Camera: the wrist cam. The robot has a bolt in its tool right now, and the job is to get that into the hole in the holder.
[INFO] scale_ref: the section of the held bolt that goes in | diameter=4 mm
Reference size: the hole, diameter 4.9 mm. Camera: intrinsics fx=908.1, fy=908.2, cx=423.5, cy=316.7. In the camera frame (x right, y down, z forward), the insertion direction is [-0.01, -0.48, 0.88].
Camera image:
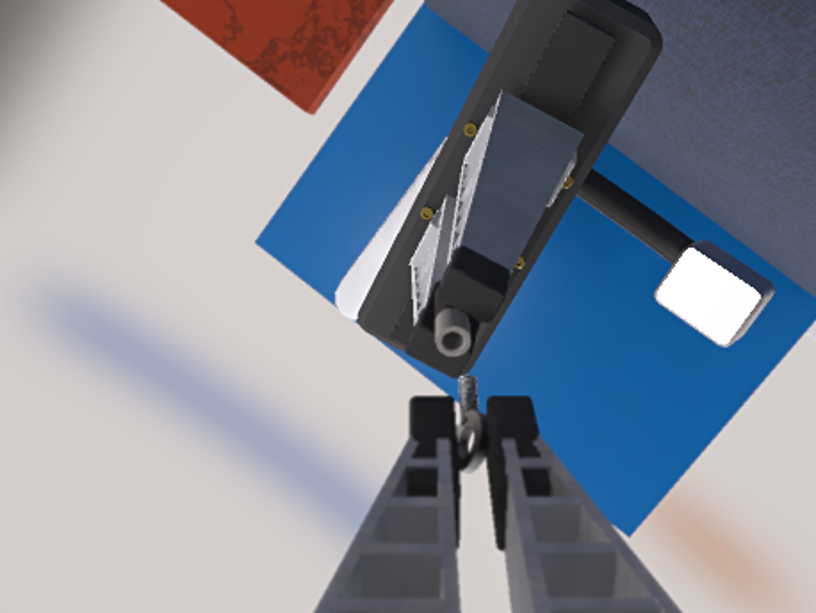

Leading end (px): (467, 379)
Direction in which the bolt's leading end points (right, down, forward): [-0.01, -0.76, 0.65]
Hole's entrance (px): (453, 341)

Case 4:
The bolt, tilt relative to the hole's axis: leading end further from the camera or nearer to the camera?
Nearer

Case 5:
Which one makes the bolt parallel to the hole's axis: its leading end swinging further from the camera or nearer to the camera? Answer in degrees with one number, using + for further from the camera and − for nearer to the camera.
21
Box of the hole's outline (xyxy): [443, 332, 463, 350]
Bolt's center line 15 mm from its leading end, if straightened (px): (471, 420)
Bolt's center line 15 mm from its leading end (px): (470, 439)
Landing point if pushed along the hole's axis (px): (463, 335)

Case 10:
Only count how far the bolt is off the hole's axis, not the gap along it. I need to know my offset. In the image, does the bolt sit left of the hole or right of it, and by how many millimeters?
Right of it, 2.5 mm

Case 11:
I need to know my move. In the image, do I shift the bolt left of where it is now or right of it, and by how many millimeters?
Left of it, 2.5 mm

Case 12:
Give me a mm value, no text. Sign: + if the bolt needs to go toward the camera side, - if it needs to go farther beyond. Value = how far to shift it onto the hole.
-1.5

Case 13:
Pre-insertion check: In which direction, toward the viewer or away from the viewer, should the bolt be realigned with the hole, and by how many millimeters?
Away from the viewer, 1.5 mm
